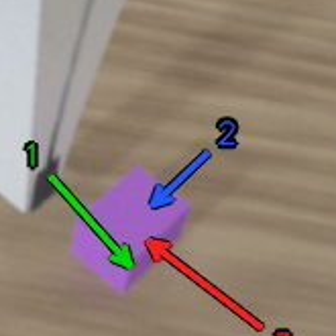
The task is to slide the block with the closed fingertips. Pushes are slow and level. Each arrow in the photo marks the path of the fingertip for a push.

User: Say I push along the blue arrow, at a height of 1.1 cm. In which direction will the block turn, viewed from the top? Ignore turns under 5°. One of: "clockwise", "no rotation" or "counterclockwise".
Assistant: no rotation
